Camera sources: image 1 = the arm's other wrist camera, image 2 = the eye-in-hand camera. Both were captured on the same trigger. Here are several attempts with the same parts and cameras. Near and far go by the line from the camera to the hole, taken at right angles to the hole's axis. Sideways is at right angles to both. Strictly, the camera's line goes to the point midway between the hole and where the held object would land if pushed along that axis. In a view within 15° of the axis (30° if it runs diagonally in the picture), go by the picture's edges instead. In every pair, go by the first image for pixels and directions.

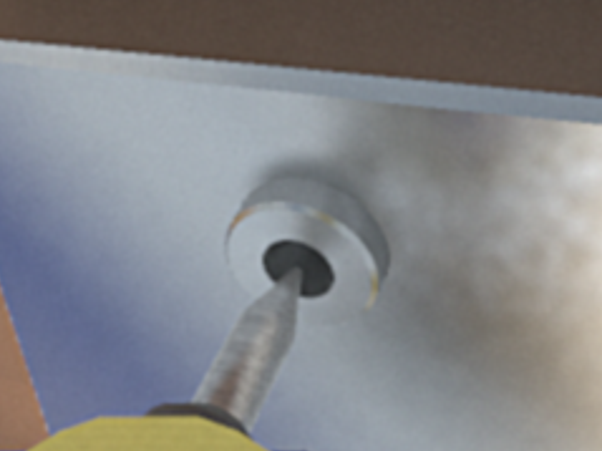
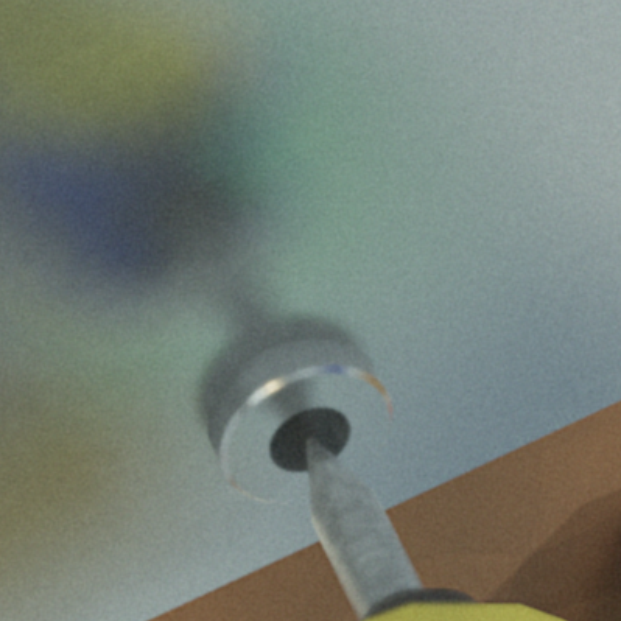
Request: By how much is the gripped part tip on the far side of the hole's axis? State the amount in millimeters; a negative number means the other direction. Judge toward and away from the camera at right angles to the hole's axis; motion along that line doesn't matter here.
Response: 0

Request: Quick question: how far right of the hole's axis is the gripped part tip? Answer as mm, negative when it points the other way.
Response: 0

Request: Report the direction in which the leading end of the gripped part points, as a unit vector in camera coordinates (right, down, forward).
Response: [0.41, -0.61, 0.68]

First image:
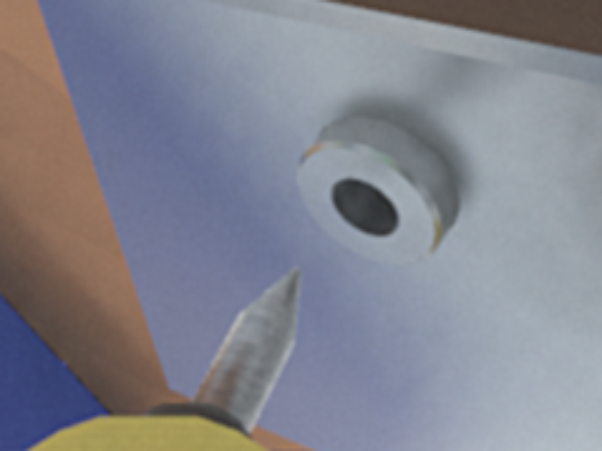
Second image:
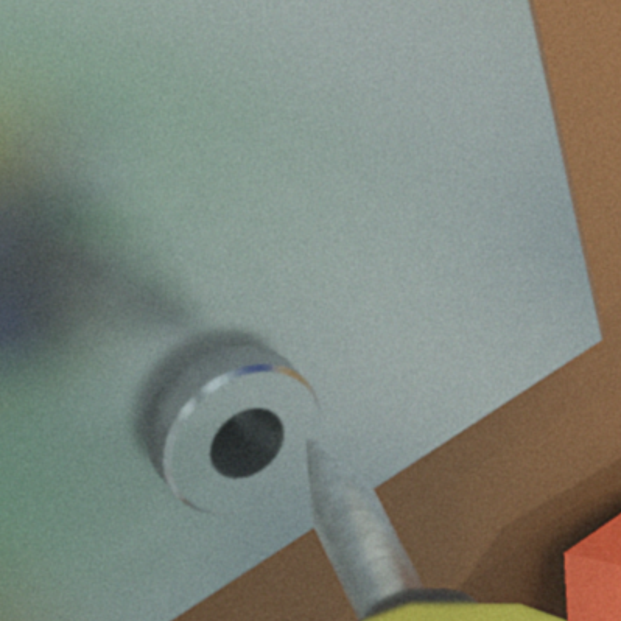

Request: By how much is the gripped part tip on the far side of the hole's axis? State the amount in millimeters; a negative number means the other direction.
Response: 3

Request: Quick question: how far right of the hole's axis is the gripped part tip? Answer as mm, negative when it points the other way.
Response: -1

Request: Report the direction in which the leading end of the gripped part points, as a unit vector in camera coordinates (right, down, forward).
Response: [0.41, -0.61, 0.68]

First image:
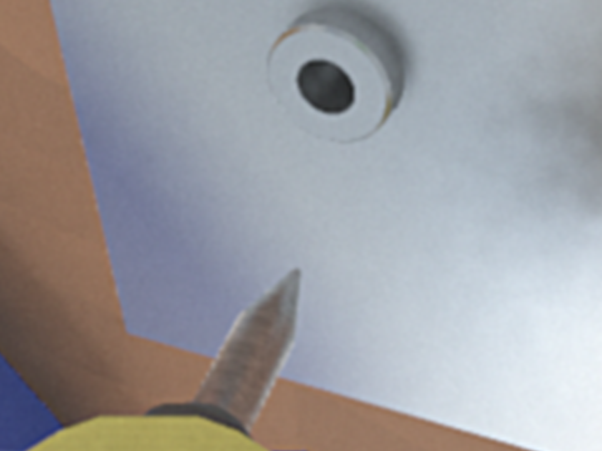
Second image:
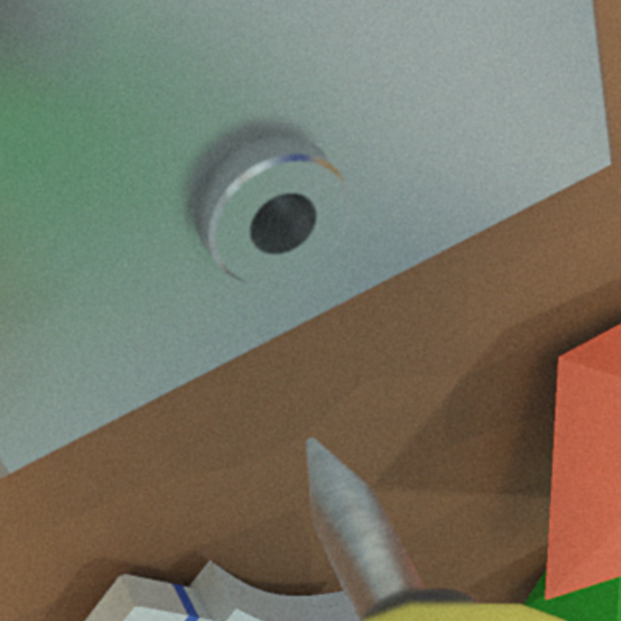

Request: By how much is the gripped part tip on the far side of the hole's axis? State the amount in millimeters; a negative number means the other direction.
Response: -3

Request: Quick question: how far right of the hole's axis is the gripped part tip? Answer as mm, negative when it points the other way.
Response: 7

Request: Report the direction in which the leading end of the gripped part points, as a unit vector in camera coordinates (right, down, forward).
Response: [0.41, -0.61, 0.68]
